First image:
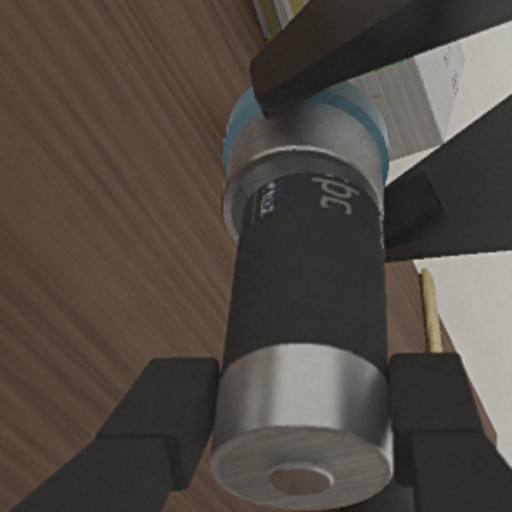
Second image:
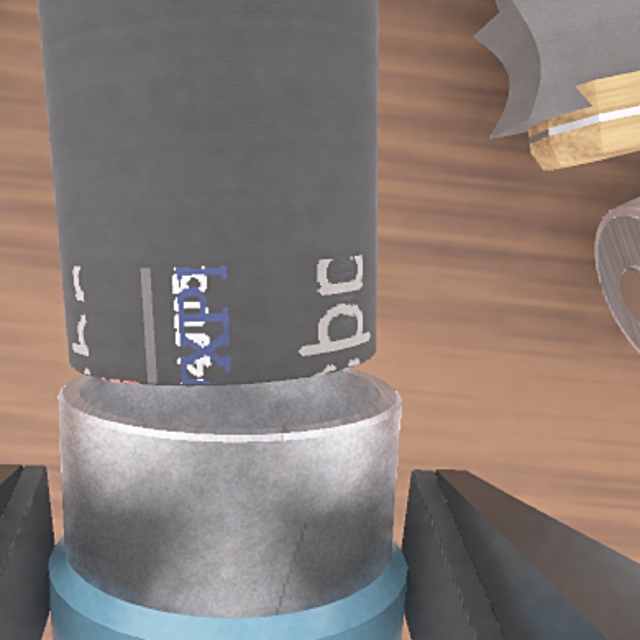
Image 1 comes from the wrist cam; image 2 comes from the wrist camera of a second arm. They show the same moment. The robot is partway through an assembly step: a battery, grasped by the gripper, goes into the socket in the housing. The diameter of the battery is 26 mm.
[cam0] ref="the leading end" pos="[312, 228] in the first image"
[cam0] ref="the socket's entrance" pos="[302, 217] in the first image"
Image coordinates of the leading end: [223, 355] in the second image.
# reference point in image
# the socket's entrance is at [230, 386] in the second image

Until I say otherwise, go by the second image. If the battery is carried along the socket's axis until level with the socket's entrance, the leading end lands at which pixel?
[222, 391]
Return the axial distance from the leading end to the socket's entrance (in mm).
3.2 mm
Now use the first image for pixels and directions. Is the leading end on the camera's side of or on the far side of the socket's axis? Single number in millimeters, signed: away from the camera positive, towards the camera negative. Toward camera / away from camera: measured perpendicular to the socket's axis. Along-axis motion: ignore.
-0.4
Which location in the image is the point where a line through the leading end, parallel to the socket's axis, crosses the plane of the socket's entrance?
[313, 217]
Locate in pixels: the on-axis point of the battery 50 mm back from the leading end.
[301, 474]
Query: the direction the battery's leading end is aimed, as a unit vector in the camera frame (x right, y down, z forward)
[0.00, -0.82, 0.57]
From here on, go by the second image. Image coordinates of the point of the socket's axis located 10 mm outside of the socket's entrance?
[231, 273]
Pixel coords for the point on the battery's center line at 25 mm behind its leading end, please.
[210, 42]
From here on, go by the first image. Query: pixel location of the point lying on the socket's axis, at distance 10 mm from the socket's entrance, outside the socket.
[299, 254]
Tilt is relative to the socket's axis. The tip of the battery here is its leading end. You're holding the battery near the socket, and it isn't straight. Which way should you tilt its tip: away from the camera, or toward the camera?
away
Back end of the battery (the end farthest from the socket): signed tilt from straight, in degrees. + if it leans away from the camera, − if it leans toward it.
3°
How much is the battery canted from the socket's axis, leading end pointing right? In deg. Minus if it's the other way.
-1
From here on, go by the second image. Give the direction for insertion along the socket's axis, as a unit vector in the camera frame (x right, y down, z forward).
[-0.01, 0.97, 0.25]
